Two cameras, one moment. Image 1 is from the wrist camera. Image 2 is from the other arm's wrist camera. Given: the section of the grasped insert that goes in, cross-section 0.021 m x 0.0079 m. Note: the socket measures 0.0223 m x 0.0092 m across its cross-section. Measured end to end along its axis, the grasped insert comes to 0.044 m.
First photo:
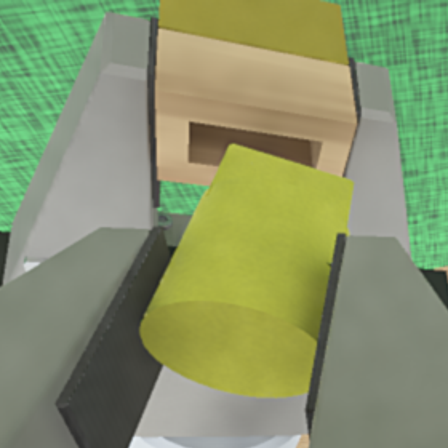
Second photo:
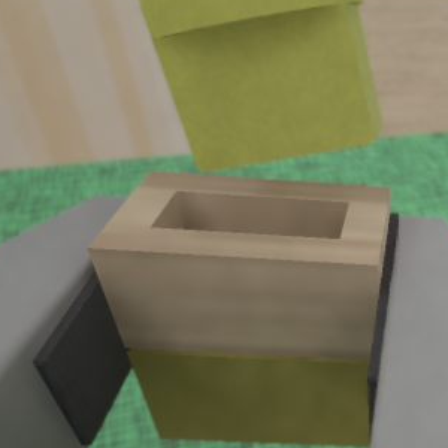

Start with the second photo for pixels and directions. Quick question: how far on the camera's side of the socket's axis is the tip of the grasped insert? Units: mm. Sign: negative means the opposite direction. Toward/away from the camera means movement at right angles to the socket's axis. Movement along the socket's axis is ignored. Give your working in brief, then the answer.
The second photo: leading end at (295, 152), socket at (255, 214)
The first photo: leading end at (290, 181), socket at (255, 152)
Let g be the gap along the axis, d the offset away from the second photo's camera, and s the offset to the right in the second photo
s ≈ 5.6 mm
In the second photo it looks 6.8 mm out along the axis: 0.87 g + 0.49 d - 0.02 s = 6.8
In the first photo it looks 4.6 mm out along the axis: 0.68 g - 0.72 d - 0.1 s = 4.6
Solving: g = 7.8 mm, d = 0.2 mm
Answer: -0.2

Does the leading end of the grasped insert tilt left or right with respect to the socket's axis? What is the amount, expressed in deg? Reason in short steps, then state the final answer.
Leading end at (295, 152)
10 mm back along its center line: (269, 62)
If it were straight, that would be at (286, 65)
The difference has a component of 15.1 px left
At about 9.35 px/mm, that's 15.1 / 9.35 = 1.6 mm
Its back end leans asin(1.6 / 10) = 9° that way, so its leading end points right
Answer: 9° right

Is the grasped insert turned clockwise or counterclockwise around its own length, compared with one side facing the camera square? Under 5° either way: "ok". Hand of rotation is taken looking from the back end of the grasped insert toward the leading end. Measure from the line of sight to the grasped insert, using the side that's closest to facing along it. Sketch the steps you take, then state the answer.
Across its leading end, its midline runs from (215, 166) to (376, 138)
Square to the camera, that would run from (210, 170) to (376, 135)
So it's rolled about 17° clockwise
Answer: clockwise

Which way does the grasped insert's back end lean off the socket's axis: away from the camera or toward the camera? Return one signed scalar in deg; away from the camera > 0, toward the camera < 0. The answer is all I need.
18

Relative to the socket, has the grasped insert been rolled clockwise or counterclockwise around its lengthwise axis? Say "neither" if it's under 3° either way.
neither

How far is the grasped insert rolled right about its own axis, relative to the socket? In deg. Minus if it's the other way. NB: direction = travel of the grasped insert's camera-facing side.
-1

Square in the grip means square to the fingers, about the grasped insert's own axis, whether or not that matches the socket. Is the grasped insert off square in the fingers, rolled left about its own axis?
yes

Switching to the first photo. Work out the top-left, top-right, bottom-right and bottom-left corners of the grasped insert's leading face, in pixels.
(234, 144), (351, 179), (341, 216), (228, 183)

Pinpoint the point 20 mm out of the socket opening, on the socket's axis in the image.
(259, 240)

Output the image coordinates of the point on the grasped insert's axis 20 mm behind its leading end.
(270, 246)

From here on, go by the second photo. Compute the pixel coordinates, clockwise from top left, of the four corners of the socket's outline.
(176, 190), (349, 202), (339, 239), (150, 227)

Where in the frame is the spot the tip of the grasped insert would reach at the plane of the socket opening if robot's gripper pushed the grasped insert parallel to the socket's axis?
(301, 210)

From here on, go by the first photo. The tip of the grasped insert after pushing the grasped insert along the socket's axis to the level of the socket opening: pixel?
(287, 149)

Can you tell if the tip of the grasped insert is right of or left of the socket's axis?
right
